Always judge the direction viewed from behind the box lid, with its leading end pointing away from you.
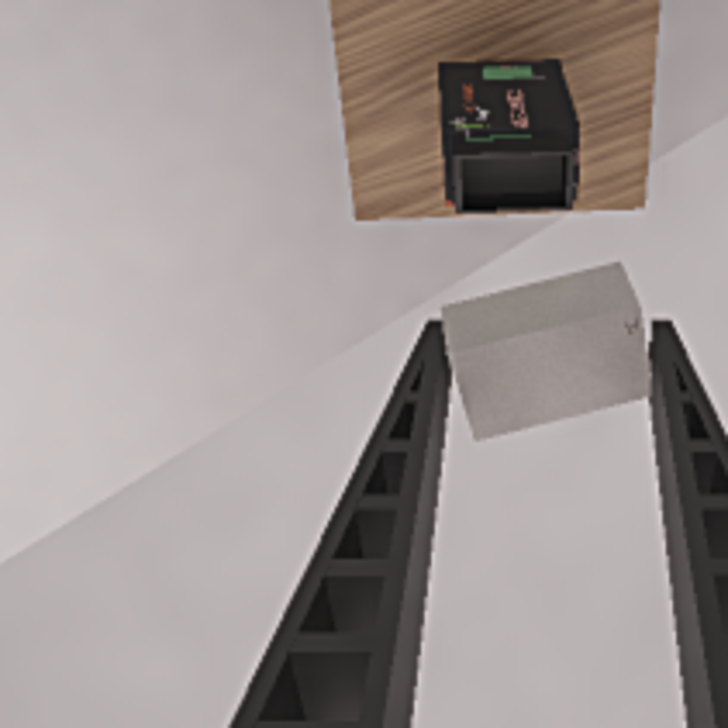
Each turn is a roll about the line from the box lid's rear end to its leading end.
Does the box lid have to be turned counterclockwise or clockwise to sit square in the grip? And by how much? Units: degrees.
10.7° clockwise
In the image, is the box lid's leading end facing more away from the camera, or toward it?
away
